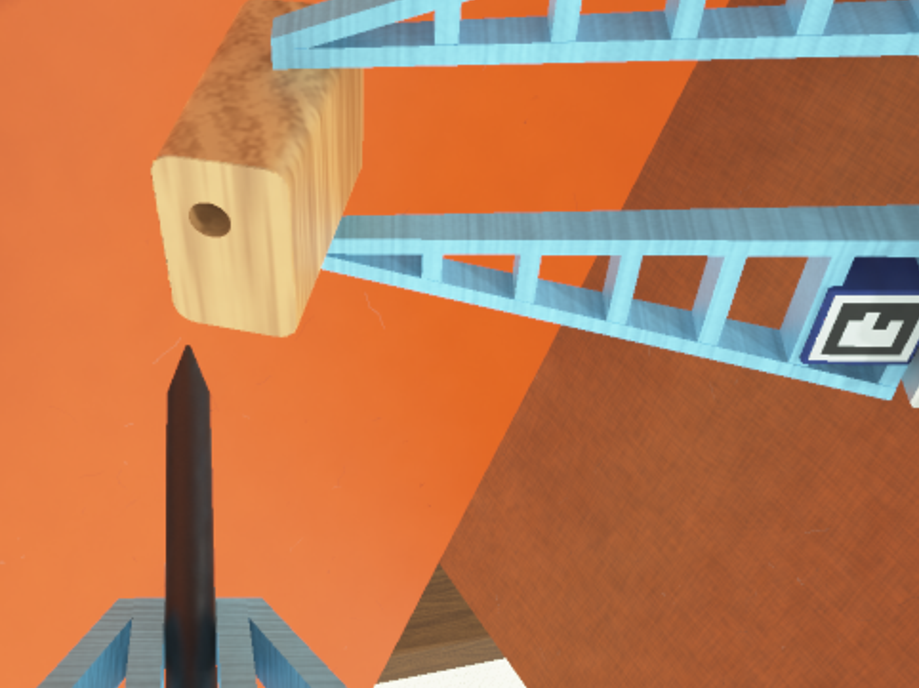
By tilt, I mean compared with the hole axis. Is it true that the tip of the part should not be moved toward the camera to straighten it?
No
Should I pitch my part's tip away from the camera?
No.
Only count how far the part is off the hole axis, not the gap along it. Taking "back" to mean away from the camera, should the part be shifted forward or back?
back
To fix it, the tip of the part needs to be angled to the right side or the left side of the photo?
It needs to be angled to the right side.
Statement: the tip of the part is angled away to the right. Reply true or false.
false
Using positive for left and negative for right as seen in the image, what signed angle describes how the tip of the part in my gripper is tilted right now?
19°
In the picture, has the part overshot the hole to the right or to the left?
It has overshot to the right.
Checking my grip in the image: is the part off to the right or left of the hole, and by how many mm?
Right, 4.7 mm
